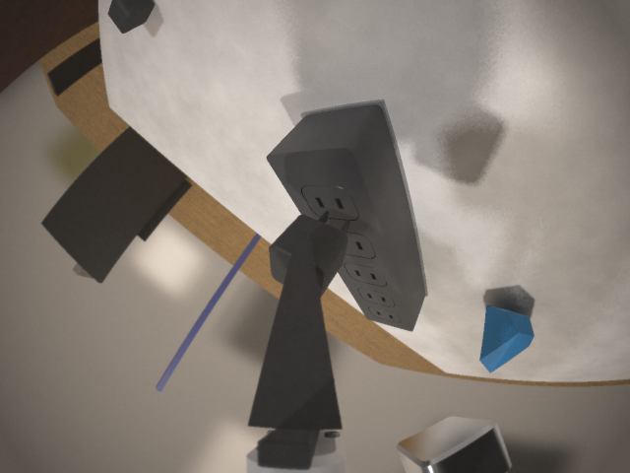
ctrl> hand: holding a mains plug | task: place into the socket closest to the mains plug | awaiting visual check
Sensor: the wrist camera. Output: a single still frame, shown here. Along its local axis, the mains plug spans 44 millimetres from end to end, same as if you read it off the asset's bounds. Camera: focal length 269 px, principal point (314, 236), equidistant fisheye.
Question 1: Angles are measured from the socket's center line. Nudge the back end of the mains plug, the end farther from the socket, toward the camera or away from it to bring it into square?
Away from it
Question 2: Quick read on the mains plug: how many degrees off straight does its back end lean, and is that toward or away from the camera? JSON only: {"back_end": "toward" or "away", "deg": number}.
{"back_end": "toward", "deg": 13}
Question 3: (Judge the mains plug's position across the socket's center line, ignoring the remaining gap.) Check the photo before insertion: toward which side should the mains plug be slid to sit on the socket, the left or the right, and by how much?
The left, 8.2 mm
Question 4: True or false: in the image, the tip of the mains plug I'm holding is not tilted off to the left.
True
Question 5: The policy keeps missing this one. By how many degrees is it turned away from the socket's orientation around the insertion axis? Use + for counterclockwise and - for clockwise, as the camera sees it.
-23°
